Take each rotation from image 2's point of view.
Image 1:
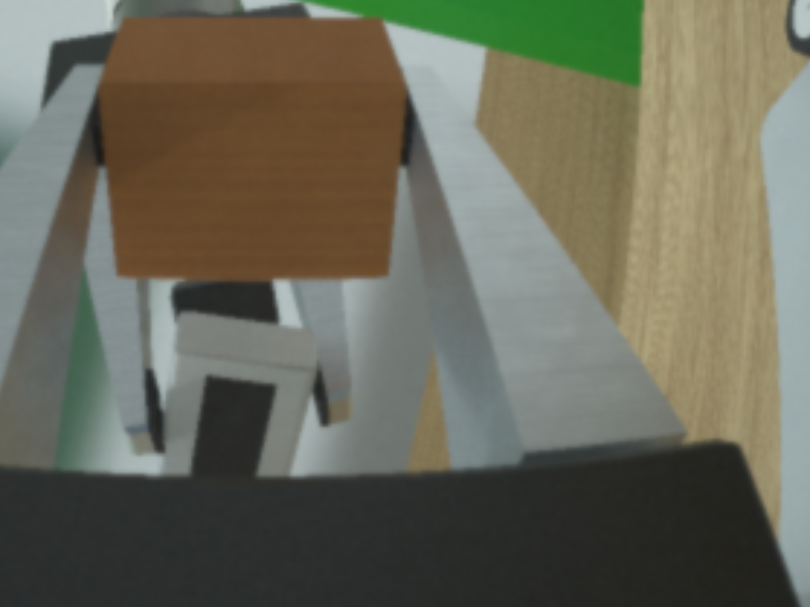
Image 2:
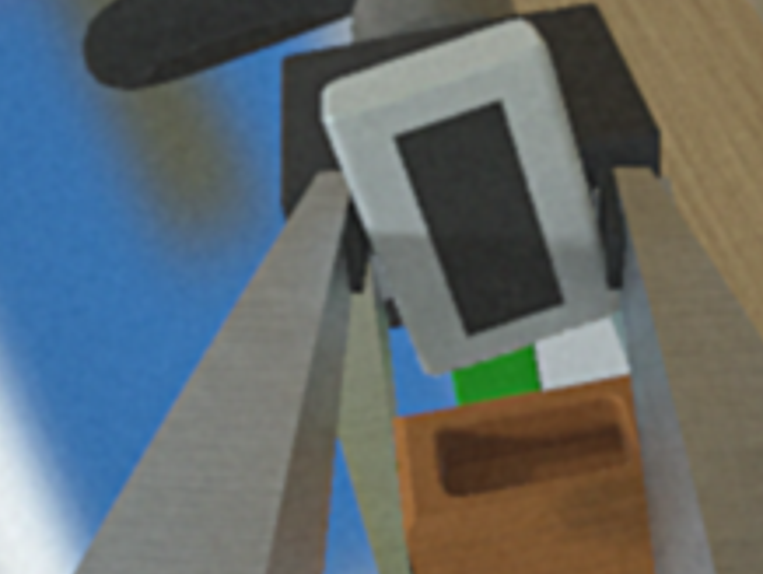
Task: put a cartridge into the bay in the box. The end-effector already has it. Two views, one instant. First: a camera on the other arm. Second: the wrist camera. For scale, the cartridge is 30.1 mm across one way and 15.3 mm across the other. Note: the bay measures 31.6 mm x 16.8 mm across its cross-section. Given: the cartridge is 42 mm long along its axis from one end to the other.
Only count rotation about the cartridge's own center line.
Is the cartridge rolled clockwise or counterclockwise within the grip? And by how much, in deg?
9° counterclockwise

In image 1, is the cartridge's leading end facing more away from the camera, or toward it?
Toward

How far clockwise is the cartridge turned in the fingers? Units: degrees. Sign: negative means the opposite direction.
-9
